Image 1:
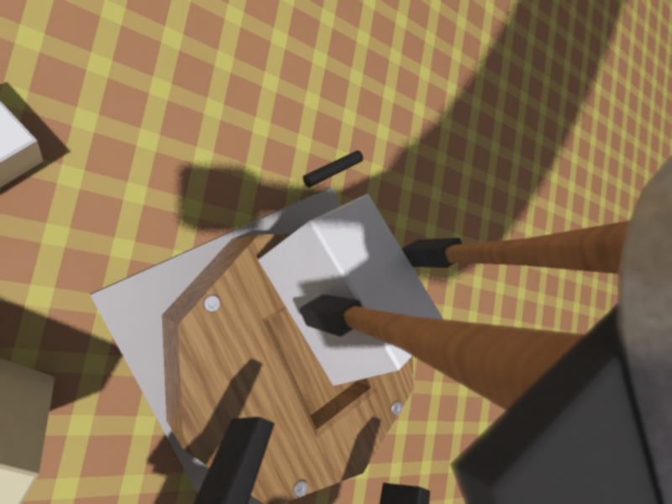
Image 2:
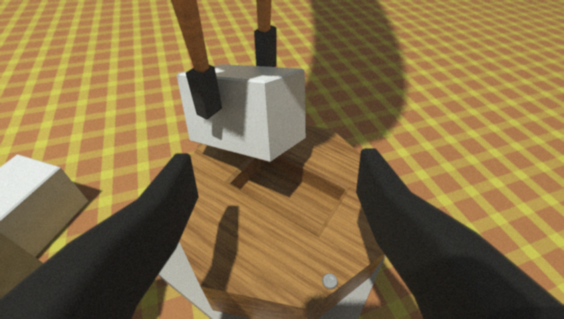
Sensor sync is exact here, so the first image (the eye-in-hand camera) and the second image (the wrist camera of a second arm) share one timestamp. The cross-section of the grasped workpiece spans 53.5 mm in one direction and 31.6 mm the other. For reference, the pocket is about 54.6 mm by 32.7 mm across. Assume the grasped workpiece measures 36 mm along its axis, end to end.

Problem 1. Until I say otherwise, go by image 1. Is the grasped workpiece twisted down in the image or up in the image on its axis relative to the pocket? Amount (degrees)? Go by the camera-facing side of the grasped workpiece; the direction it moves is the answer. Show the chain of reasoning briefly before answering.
Across its leading end, its midline runs from [288, 247] to [356, 360]
Matched to the pocket, that would run from [288, 247] to [356, 360]
So it's rolled about 0°
Answer: 0°
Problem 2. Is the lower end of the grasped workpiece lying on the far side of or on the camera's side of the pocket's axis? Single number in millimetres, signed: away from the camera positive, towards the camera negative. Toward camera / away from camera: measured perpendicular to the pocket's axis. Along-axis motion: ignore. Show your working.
Image 1: leading end at [322, 304], pocket at [324, 357]
Image 2: leading end at [247, 140], pocket at [287, 184]
Let g be the gap along the axis, d the offset away from image 1's camera, and s the offset downward in image 1
s ≈ -20.5 mm
In image 1 it looks -8.1 mm out along the axis: 0.53 g + 0.84 d + 0.08 s = -8.1
In image 2 it looks -23.3 mm across the axis (right is positive): 0.96 d + 0.29 s = -23.3
Solving: g = 16.5 mm, d = -18.1 mm
Answer: -18.1
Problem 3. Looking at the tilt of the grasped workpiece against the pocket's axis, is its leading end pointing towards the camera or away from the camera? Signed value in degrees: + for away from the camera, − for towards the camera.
-1
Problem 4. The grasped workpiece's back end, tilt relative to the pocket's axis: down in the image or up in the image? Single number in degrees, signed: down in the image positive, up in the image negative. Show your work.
Leading end at [322, 304]
30 mm back along its center line: [371, 279]
If it were straight, that would be at [366, 311]
The difference has a component of 32.7 px up in the image
At about 2.95 px/mm, that's 32.7 / 2.95 = 11.1 mm
Its back end leans asin(11.1 / 30) = 22° that way, so its leading end points down in the image
Answer: -22
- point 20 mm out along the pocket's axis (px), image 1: [349, 366]
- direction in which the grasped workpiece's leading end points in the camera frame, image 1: [-0.59, 0.36, 0.72]
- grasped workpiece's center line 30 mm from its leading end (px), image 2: [240, 83]
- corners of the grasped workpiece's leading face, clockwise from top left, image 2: [192, 141], [230, 124], [303, 139], [269, 161]
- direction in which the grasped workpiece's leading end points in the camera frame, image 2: [0.04, 0.90, 0.44]
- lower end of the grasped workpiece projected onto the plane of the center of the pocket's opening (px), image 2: [248, 161]
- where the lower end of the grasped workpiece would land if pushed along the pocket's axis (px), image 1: [302, 300]
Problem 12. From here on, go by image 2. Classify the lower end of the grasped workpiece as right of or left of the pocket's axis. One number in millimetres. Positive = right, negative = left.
-21.5
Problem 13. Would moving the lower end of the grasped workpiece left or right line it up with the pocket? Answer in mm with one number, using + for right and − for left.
21.5
